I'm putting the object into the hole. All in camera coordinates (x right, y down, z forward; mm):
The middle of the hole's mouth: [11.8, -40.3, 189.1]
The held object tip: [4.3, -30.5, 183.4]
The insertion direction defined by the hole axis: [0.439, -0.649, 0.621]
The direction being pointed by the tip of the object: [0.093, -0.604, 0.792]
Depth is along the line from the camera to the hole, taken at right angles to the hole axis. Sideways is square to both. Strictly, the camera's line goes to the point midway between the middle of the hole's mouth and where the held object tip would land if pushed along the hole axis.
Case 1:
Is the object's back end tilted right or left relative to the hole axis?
Right
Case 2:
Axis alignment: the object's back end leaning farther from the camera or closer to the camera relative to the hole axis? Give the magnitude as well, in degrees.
Closer, 18°
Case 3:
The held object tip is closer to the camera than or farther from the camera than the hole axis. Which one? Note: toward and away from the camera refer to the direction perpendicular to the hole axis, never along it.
Farther
